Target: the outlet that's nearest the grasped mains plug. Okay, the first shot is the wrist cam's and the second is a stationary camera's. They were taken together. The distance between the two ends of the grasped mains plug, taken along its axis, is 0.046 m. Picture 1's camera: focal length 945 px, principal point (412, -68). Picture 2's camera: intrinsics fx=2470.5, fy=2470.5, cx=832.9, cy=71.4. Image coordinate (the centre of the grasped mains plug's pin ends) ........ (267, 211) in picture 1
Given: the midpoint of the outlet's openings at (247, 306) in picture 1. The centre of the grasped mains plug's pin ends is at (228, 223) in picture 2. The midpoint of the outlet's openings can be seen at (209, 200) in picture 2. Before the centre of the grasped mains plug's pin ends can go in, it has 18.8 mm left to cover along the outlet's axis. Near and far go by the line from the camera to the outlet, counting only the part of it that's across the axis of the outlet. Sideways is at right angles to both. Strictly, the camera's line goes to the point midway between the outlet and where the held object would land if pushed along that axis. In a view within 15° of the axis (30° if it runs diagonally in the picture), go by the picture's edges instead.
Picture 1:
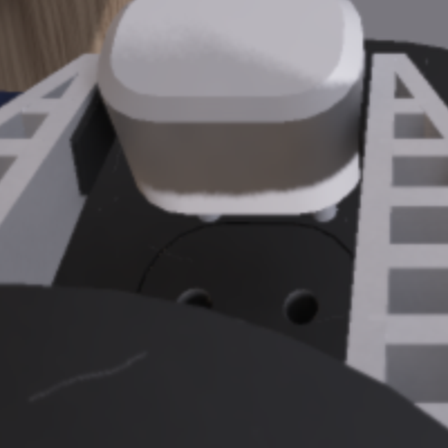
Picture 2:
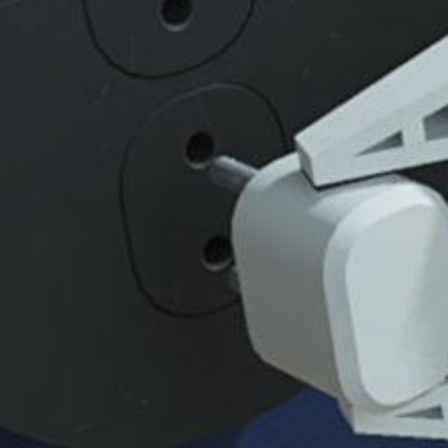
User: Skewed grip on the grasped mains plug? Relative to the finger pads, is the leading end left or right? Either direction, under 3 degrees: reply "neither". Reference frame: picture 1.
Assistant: neither
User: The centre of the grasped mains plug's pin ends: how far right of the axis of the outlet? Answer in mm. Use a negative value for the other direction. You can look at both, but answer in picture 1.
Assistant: 7.0
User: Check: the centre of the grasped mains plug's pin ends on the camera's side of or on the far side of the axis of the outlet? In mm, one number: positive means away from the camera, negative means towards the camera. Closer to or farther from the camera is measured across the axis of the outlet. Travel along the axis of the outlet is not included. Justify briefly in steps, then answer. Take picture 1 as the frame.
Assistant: Picture 1: leading end at (267, 211), outlet at (247, 306)
Picture 2: leading end at (228, 223), outlet at (209, 200)
Let g be the gap along the axis, d the offset away from picture 1's camera, and s the offset to the right in picture 1
s ≈ 7.0 mm
In picture 1 it looks 13.3 mm out along the axis: 0.43 g + 0.9 d - 0.04 s = 13.3
In picture 2 it looks 4.2 mm out along the axis: 0.61 g - 0.38 d - 0.7 s = 4.2
Solving: g = 18.7 mm, d = 6.1 mm
Final answer: 6.1
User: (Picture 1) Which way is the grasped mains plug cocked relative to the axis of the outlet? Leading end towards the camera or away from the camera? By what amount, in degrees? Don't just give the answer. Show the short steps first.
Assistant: Leading end at (267, 211)
30 mm back along its center line: (244, 107)
If it were straight, that would be at (244, 107)
The difference has a component of 0.0 px towards the camera
At about 5.6 px/mm, that's 0.0 / 5.6 = 0.0 mm
Its back end leans asin(0.0 / 30) = 0° that way
Final answer: 0 degrees
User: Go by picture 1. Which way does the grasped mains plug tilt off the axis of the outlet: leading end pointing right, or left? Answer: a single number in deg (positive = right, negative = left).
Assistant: 0
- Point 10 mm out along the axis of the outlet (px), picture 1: (240, 281)
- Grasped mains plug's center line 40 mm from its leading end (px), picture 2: (380, 292)
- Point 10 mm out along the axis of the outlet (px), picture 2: (243, 216)
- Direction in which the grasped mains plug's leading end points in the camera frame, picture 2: [-0.73, -0.22, 0.65]
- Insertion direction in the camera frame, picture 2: [-0.73, -0.22, 0.65]
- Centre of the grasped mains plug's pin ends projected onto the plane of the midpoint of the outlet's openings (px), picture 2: (163, 193)
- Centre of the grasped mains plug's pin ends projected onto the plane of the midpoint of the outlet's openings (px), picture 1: (278, 263)
